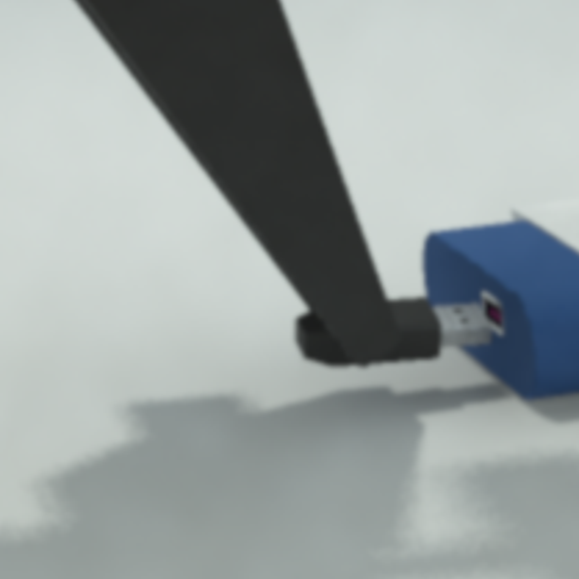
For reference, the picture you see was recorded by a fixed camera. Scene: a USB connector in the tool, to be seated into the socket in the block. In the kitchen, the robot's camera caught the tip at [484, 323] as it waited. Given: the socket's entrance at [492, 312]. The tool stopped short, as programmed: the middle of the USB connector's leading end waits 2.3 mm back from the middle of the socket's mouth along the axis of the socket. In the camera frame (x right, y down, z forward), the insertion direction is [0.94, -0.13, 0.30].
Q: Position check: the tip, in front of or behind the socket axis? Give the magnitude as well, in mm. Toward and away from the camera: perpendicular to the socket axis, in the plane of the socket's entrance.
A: Can't tell exactly from this view: somewhere between 6.0 mm in front and 4.0 mm behind. A closer look or another angle would help.

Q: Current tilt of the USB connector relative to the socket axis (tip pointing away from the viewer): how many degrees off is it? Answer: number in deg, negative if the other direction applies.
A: -1

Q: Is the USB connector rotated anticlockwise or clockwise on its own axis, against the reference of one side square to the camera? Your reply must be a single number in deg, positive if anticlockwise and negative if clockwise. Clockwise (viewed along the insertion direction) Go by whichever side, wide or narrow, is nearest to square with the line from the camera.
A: -26

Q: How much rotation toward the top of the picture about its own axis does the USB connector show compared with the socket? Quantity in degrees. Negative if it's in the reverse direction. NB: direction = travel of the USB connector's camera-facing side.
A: -11

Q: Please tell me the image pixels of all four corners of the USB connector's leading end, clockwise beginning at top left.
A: [478, 302], [492, 325], [491, 343], [477, 320]

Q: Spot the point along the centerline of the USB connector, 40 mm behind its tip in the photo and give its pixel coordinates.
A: [309, 337]

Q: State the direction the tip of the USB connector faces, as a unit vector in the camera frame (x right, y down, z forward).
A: [0.95, -0.08, 0.29]

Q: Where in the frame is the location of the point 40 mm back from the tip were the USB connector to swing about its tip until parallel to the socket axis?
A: [311, 347]

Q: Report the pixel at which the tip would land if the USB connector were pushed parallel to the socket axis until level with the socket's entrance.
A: [494, 321]

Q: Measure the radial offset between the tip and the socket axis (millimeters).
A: 2.1 mm
